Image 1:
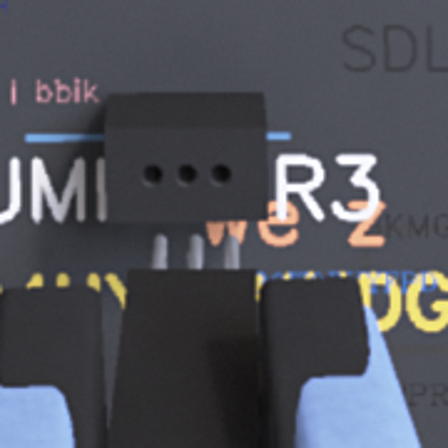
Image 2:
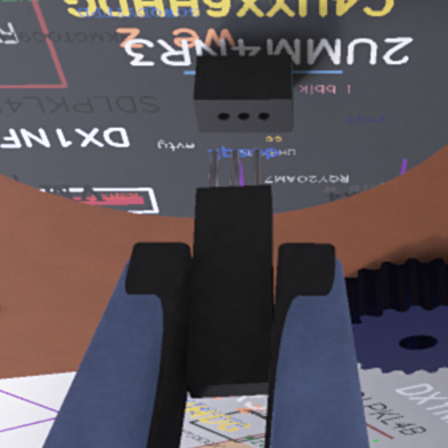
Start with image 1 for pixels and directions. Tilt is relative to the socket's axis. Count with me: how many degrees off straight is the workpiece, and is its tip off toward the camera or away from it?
5 degrees, toward the camera.

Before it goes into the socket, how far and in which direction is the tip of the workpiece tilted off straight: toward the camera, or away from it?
5° toward the camera

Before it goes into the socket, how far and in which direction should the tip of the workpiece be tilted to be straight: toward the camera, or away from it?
5° away from the camera

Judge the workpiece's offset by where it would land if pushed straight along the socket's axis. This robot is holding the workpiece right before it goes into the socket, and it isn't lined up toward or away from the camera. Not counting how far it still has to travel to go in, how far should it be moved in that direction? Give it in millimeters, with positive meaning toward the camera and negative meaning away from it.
+2 mm

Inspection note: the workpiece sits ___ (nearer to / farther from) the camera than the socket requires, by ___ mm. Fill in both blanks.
Farther from, 2 mm

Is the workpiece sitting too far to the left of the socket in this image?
No
